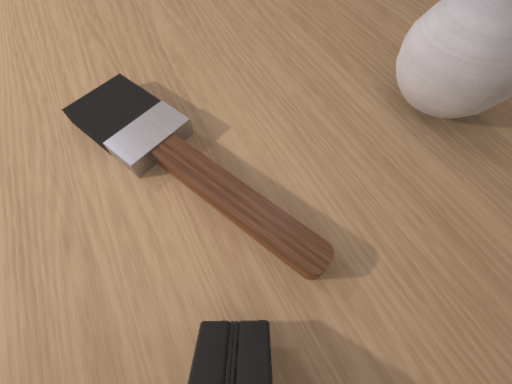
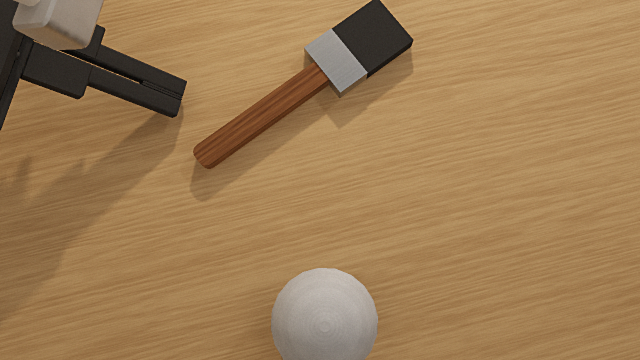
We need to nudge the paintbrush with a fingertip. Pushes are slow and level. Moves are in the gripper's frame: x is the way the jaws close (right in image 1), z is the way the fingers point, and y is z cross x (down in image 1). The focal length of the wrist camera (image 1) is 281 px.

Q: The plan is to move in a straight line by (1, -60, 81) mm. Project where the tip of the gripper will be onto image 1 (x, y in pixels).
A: (241, 145)

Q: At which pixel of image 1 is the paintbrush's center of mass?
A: (168, 150)

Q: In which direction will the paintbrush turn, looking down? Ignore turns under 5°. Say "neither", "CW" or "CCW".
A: CCW

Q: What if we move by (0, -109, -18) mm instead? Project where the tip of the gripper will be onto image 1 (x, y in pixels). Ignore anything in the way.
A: (207, 33)
